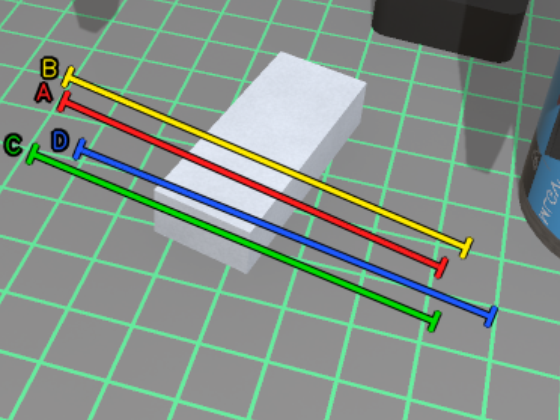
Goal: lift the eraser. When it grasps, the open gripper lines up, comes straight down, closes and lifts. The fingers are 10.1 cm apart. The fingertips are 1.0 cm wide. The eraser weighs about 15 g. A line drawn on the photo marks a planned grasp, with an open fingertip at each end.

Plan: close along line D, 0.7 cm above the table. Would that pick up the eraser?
Yes.
